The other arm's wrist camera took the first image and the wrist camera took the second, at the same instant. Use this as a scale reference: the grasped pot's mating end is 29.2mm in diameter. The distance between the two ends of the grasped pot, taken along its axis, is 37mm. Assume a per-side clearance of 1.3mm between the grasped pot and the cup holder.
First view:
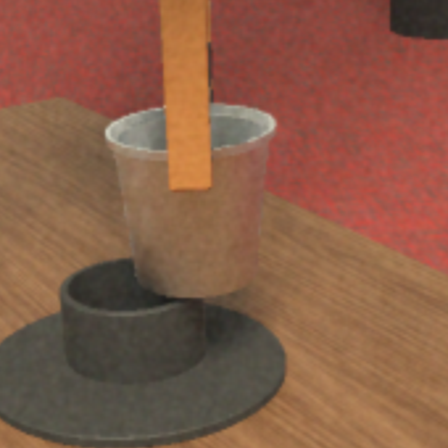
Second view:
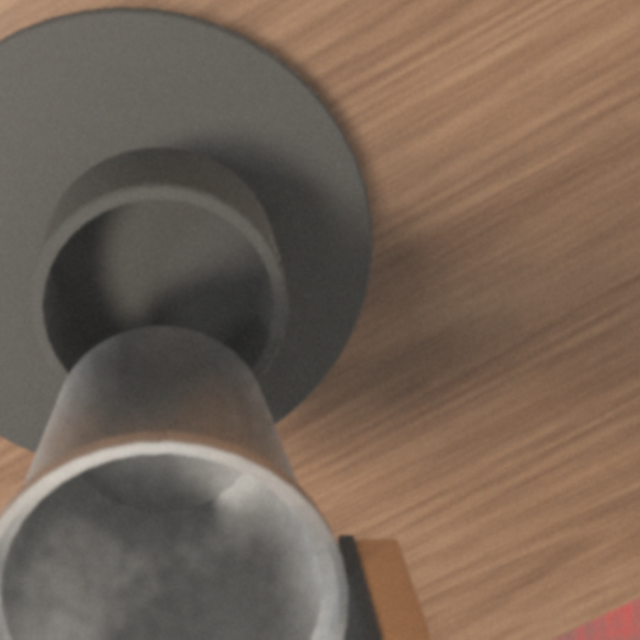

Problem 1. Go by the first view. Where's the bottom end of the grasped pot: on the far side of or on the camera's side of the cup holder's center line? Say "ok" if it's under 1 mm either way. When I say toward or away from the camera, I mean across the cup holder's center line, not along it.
ok
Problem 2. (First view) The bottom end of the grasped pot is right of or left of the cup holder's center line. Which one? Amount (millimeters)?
16.1 mm right
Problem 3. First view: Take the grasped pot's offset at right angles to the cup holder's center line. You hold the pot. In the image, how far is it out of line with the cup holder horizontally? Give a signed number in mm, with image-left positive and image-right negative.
-16.1 mm
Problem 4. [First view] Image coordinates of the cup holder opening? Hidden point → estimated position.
[131, 283]
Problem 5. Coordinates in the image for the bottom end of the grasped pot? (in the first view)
[196, 273]
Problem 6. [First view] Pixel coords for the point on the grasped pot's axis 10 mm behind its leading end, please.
[194, 234]
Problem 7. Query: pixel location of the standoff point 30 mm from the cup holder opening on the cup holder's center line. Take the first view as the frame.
[122, 166]
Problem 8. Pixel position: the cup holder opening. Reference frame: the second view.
[158, 309]
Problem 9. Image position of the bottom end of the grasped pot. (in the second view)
[161, 422]
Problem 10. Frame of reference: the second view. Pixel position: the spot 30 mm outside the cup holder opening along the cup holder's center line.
[157, 426]
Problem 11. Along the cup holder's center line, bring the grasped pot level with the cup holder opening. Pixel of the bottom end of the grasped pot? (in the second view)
[161, 414]
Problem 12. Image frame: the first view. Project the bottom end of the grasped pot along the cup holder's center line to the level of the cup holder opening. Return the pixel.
[196, 281]
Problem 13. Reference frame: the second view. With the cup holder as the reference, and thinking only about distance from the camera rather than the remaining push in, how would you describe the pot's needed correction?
Closer to the camera
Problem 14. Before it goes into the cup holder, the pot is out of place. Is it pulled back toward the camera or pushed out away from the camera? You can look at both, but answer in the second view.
Pushed out
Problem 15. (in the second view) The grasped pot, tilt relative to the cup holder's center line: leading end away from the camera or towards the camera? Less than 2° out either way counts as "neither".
neither
